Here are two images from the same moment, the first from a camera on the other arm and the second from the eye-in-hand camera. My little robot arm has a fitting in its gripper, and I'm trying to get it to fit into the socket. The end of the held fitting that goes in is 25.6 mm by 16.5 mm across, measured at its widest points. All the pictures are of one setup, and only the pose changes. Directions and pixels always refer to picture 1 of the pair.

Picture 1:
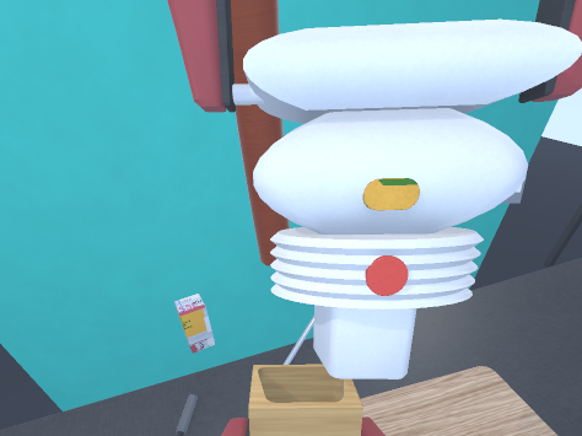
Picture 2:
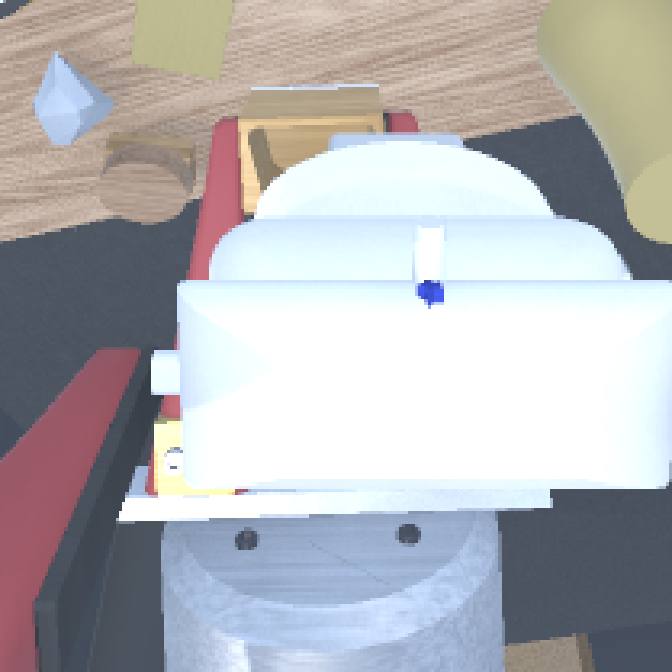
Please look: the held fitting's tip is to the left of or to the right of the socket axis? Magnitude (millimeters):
right, 15.9 mm

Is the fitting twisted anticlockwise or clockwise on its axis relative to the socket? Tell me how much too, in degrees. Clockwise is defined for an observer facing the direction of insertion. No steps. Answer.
clockwise, 2 deg

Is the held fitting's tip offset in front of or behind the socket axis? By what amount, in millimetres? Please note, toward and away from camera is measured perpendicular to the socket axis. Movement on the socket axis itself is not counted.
behind, 3.6 mm

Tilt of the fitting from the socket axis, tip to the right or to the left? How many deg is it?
0 deg
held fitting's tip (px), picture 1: [361, 362]
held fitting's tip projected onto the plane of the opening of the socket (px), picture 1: [359, 381]
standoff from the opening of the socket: 6.3 mm

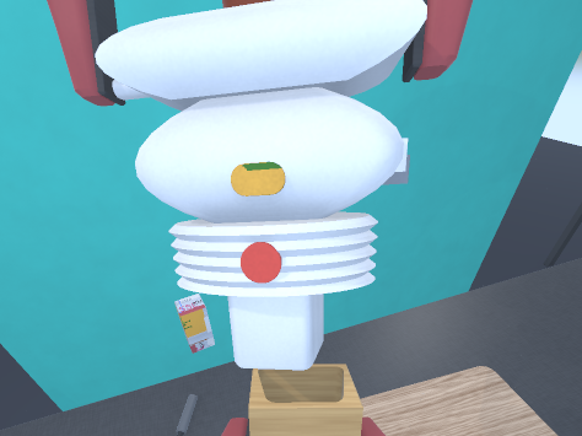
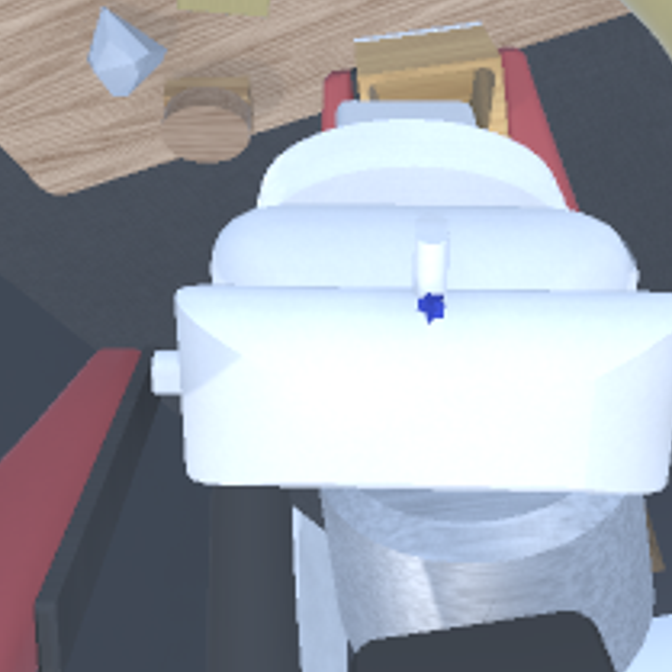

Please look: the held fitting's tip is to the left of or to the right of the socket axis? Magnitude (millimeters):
left, 7.2 mm

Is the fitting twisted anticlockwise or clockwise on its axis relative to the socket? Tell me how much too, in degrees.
clockwise, 8 deg

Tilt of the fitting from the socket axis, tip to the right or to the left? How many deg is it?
right, 2 deg
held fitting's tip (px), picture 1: [276, 353]
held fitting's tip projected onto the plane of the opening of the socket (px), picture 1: [276, 383]
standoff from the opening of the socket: 9.7 mm

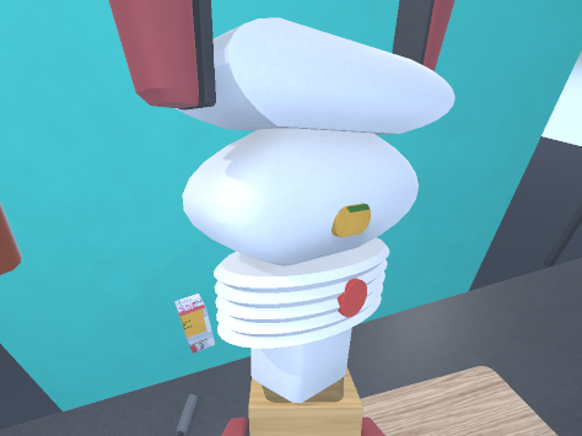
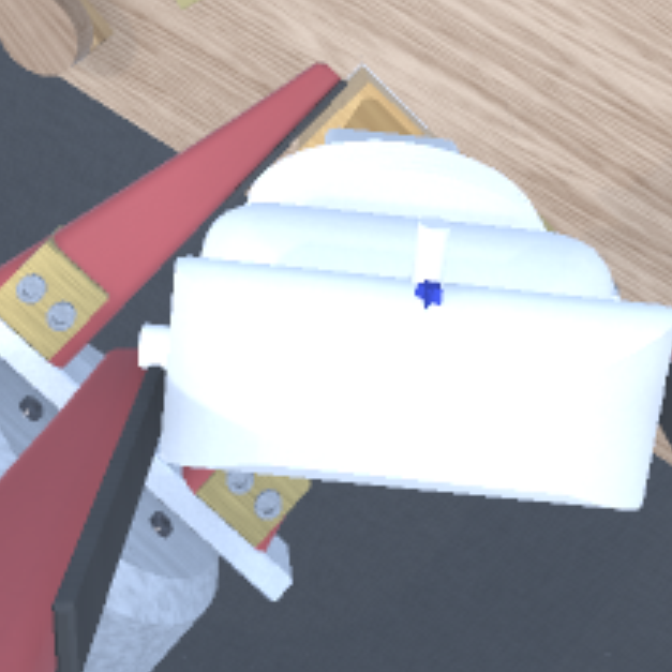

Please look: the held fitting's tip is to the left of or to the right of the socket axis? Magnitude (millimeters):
right, 0.1 mm

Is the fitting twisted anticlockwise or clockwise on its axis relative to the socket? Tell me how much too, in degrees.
anticlockwise, 39 deg

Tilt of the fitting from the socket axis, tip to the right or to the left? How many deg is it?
left, 2 deg
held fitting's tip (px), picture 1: [302, 374]
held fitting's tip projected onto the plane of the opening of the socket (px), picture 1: [302, 382]
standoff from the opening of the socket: 2.9 mm
